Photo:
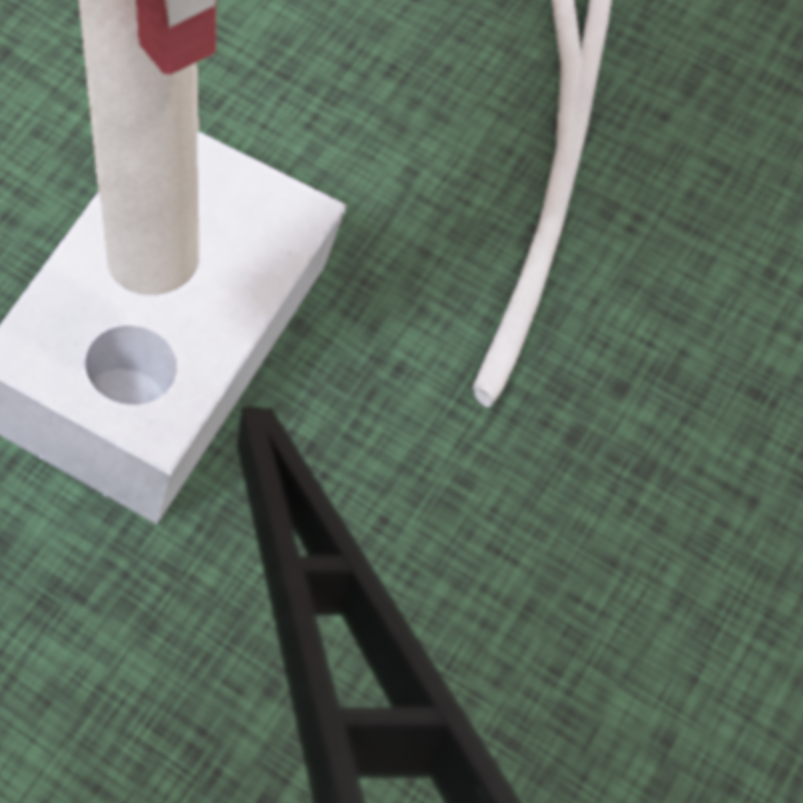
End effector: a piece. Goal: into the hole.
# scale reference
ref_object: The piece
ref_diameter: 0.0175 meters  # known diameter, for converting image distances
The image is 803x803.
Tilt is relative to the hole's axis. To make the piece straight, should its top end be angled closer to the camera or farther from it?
It should be angled closer to the camera.
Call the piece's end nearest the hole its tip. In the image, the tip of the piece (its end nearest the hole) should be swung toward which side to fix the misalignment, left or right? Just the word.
left
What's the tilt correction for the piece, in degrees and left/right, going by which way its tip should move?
9° left
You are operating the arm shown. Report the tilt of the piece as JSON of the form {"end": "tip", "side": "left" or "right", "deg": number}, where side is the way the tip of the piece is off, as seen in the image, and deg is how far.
{"end": "tip", "side": "right", "deg": 9}
